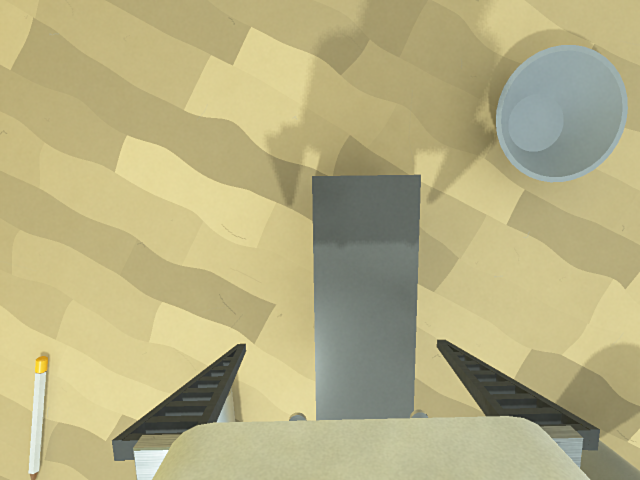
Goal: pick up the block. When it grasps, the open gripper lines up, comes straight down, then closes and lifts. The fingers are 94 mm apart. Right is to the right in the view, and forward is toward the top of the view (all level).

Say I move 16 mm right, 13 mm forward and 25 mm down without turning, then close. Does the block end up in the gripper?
Yes

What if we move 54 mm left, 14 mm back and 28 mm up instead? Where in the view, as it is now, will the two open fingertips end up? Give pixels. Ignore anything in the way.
[103, 410] and [328, 405]

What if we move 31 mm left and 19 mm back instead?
[185, 383] and [373, 379]
